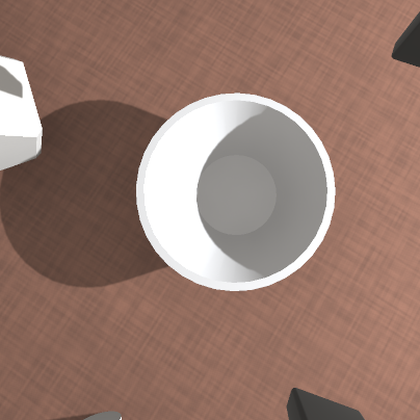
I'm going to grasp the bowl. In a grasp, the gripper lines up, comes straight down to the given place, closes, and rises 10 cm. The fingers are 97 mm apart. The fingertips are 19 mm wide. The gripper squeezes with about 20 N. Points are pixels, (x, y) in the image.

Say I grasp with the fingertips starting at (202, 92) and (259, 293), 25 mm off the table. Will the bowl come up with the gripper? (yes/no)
yes
